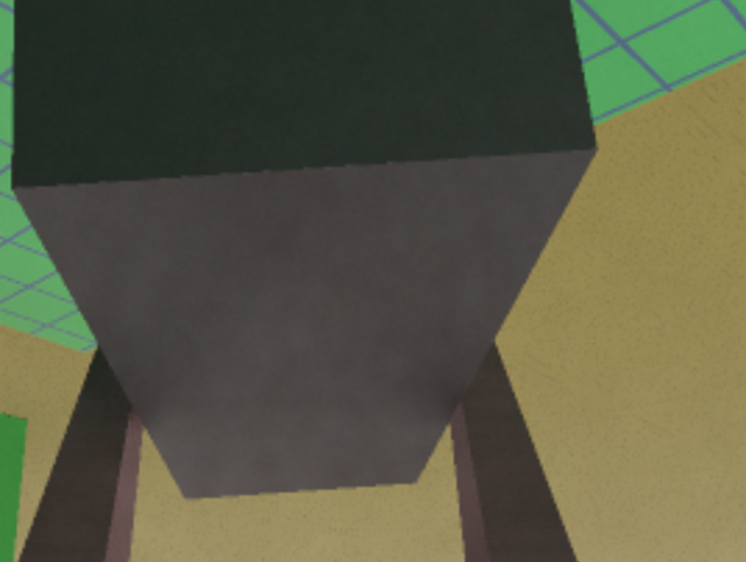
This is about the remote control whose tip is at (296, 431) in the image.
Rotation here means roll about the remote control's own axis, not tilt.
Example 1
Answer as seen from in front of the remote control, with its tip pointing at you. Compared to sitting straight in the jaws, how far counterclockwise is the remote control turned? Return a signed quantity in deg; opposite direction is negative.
-4.0
